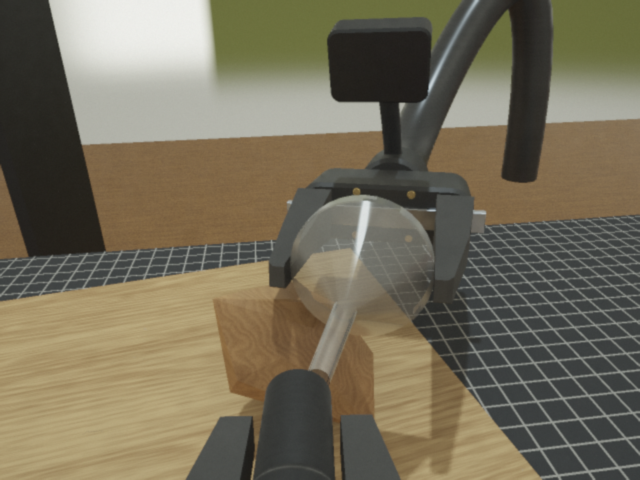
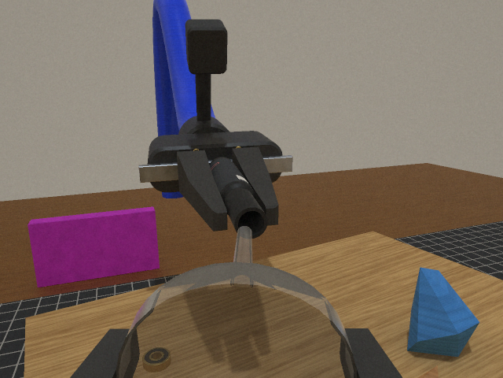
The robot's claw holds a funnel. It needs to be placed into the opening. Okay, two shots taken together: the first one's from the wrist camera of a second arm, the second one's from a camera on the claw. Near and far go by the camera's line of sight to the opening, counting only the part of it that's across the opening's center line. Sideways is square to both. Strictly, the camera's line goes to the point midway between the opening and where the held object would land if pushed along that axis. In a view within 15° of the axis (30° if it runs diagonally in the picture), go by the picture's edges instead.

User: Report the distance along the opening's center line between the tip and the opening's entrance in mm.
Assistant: 8.4 mm
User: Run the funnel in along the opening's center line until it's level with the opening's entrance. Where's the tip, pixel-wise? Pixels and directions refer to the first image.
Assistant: x=318, y=398
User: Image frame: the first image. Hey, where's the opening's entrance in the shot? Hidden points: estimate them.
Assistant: x=298, y=396
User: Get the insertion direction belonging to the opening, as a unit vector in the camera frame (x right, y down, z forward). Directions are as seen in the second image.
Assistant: [-0.22, -0.31, 0.92]
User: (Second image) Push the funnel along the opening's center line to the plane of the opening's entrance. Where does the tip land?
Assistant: x=241, y=225
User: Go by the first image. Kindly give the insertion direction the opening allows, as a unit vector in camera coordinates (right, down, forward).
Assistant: [0.01, 0.34, -0.94]
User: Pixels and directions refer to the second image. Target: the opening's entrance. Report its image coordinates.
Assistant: x=251, y=223
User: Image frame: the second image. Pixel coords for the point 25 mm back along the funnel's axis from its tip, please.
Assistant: x=243, y=257
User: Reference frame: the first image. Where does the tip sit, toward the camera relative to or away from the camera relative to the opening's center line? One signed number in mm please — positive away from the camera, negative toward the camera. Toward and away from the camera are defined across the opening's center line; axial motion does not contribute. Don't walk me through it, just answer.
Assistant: +0.5
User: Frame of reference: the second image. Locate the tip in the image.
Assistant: x=244, y=232
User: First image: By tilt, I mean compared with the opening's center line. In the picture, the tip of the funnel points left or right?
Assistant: left
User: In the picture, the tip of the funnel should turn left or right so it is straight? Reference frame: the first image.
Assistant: right
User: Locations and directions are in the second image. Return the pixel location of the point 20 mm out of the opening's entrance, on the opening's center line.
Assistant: x=260, y=240
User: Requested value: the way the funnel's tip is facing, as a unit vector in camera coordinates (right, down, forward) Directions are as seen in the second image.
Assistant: [0.01, -0.34, 0.94]
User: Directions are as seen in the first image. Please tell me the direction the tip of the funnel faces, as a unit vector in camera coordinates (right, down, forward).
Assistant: [-0.22, 0.32, -0.92]
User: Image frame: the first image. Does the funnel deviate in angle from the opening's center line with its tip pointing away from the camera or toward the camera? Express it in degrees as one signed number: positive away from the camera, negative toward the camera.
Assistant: -0.8
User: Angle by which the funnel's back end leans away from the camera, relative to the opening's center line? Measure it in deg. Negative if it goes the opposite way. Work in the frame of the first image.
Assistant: +0.8
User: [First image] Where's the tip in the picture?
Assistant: x=317, y=379
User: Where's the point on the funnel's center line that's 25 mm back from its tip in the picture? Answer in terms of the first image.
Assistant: x=334, y=336
